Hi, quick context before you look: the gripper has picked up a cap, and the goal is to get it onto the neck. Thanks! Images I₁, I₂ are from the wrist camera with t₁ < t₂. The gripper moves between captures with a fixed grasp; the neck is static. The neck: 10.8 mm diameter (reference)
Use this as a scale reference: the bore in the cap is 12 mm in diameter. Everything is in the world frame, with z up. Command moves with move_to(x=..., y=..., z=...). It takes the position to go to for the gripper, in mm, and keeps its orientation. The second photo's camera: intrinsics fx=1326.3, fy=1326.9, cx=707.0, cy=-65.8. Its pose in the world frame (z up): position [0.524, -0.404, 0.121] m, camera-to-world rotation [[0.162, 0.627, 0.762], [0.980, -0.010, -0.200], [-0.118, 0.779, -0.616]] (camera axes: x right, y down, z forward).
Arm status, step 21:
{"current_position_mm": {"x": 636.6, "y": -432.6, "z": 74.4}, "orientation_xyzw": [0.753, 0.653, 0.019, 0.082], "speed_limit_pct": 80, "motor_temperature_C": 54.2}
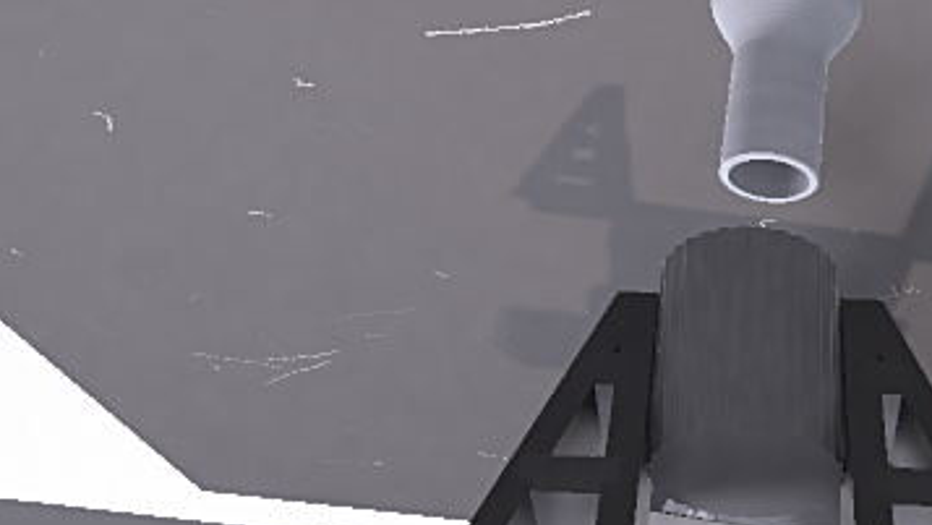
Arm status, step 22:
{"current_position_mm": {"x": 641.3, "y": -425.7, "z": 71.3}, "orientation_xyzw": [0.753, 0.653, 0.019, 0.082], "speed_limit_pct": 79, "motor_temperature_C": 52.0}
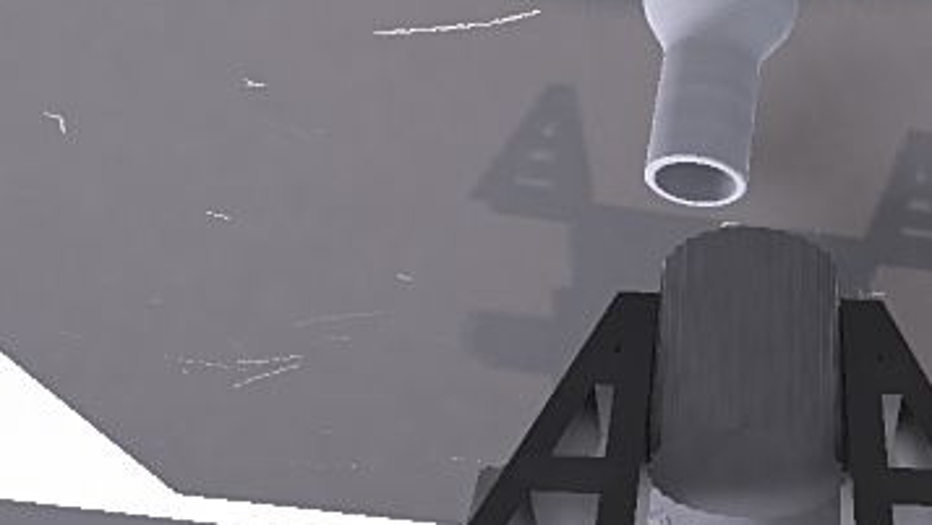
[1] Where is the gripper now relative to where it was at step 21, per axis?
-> {"x": 4.7, "y": 6.9, "z": -3.1}

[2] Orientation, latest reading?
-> [0.753, 0.653, 0.019, 0.082]
